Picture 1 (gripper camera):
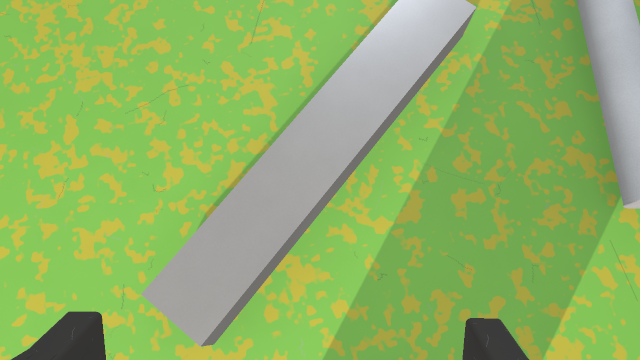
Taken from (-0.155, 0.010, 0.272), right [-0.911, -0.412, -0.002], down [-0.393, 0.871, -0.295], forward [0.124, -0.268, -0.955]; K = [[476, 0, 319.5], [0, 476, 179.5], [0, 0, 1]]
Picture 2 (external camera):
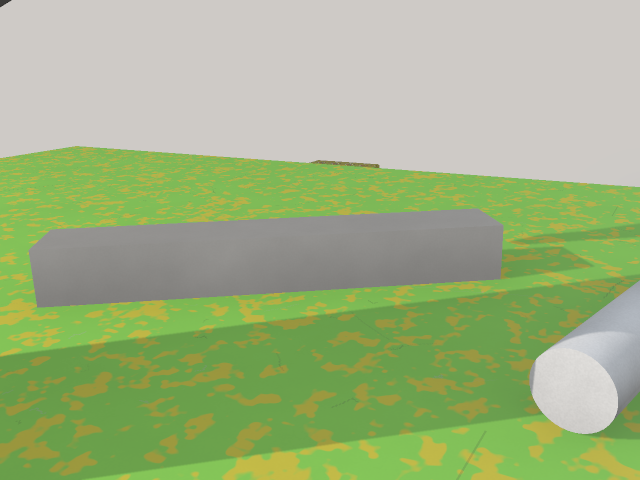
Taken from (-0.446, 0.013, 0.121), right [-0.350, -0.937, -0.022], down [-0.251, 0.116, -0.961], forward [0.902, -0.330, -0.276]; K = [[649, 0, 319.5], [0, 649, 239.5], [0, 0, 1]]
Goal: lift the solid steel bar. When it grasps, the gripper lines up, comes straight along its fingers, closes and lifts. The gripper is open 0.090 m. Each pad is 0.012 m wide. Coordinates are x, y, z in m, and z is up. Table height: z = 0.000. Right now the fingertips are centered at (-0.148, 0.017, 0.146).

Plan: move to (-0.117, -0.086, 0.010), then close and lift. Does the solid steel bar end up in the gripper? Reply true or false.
false
